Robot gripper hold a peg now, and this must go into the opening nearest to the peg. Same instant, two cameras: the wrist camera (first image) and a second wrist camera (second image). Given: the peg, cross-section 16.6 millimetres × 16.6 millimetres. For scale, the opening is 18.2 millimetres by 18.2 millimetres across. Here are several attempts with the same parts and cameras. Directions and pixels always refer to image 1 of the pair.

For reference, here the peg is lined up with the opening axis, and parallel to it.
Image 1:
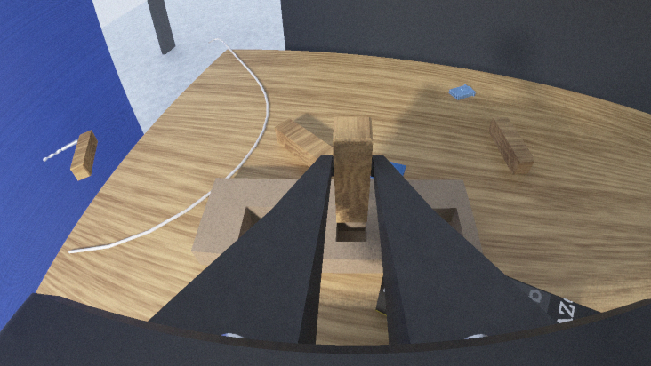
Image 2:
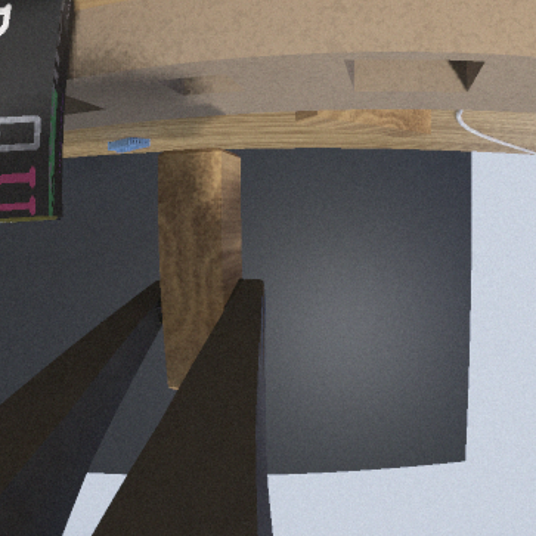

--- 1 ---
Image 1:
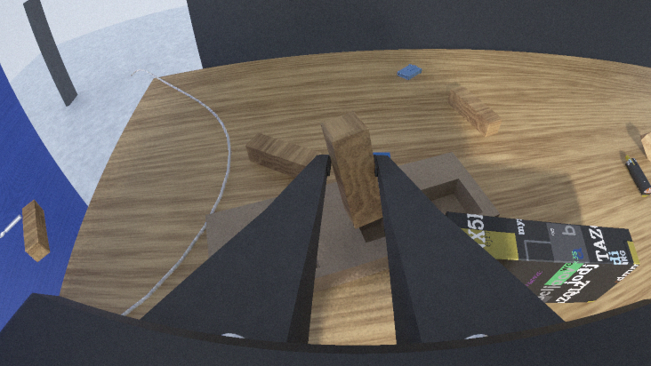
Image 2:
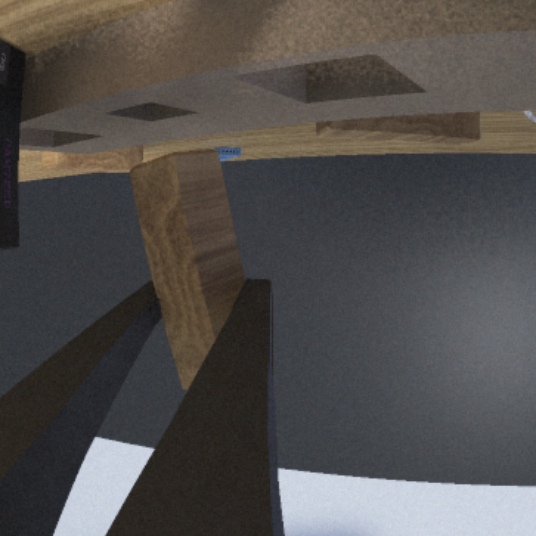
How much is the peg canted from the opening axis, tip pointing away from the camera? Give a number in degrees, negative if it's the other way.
-3
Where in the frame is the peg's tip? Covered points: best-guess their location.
(363, 214)
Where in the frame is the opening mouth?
(374, 225)
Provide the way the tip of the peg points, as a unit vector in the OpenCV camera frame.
[0.18, 0.74, 0.65]

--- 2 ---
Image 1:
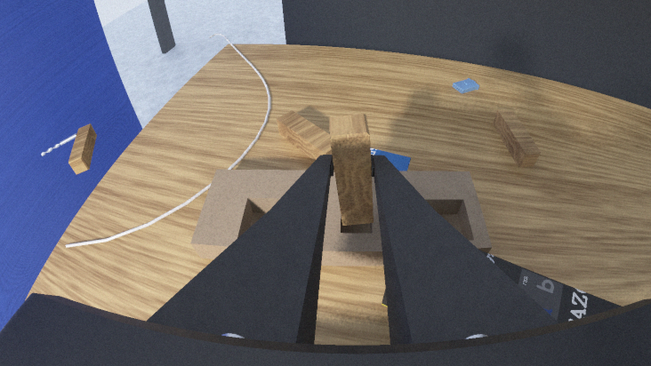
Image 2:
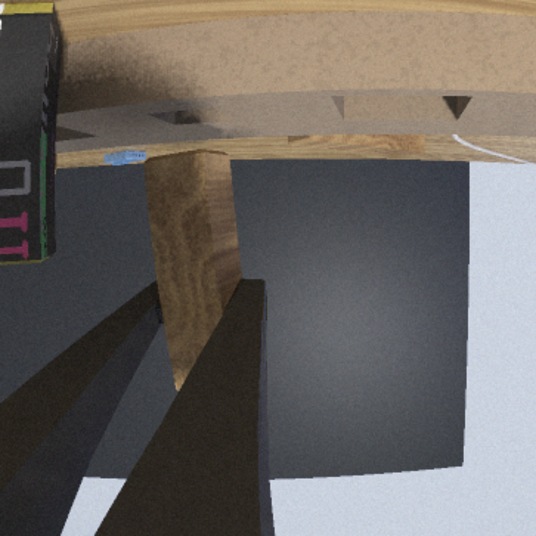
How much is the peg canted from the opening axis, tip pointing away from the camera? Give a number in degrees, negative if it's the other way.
-3
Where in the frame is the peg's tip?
(357, 213)
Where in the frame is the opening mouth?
(356, 220)
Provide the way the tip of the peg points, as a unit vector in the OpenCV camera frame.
[0.08, 0.74, 0.67]

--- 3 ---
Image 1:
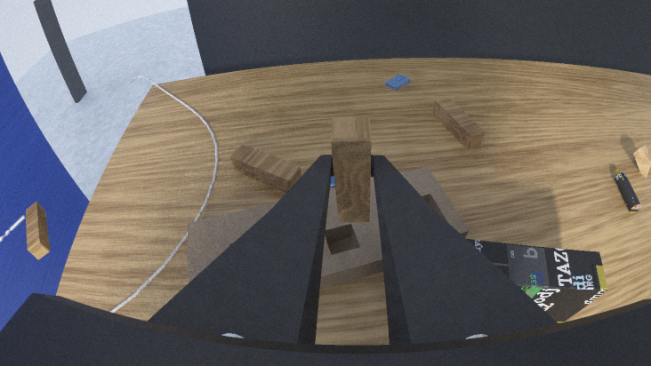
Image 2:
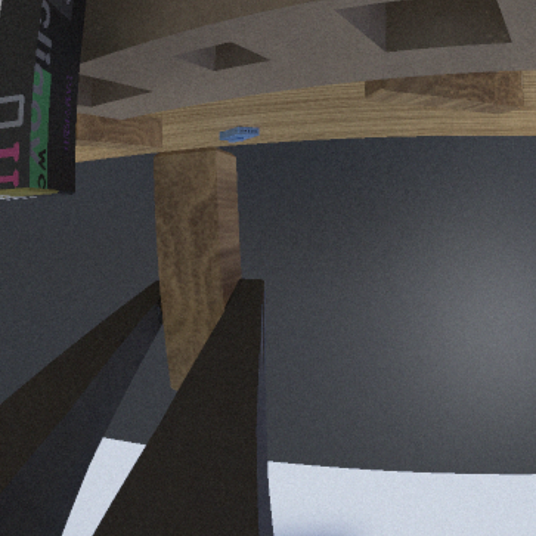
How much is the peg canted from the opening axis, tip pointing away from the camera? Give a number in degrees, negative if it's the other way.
0
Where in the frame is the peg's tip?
(354, 211)
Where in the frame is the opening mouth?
(341, 238)
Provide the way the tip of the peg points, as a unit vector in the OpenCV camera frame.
[0.04, 0.70, 0.72]

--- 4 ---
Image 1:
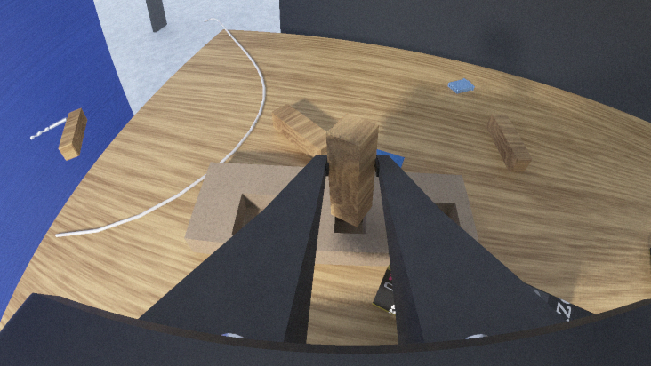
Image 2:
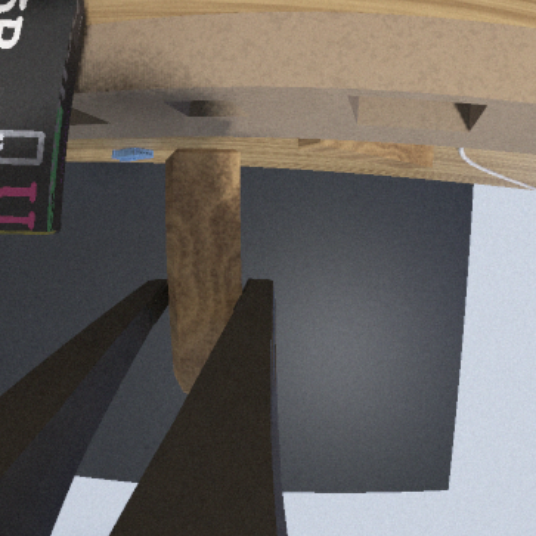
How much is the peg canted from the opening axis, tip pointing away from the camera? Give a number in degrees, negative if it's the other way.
-2
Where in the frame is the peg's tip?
(351, 211)
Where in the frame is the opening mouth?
(350, 220)
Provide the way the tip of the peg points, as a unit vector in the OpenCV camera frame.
[0.00, 0.70, 0.72]

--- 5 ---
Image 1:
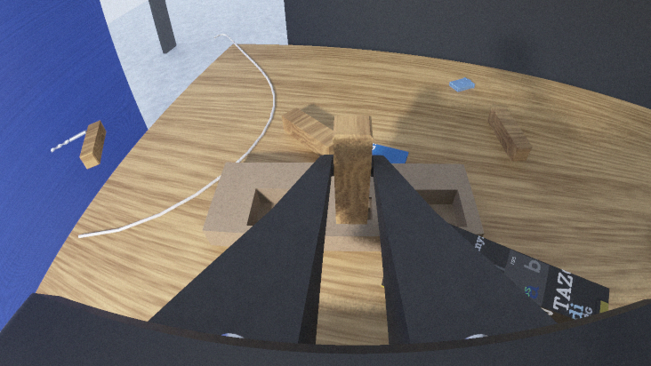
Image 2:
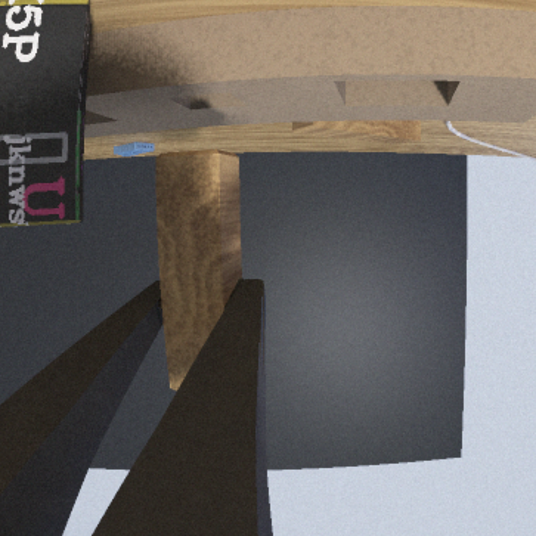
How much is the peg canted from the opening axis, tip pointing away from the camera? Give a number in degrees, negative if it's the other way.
-3
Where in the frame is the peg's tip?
(351, 213)
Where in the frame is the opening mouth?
(357, 208)
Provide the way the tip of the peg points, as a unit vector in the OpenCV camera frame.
[0.00, 0.73, 0.68]
